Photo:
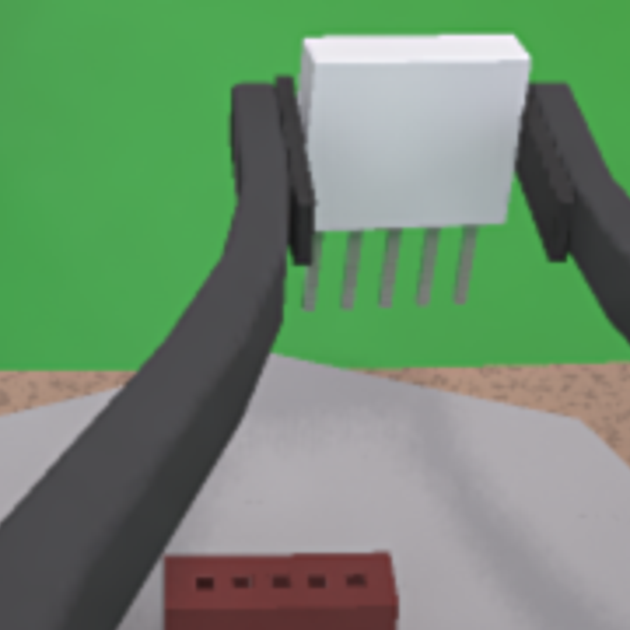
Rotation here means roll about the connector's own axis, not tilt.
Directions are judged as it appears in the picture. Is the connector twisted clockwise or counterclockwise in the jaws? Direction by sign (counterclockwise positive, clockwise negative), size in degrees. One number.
7
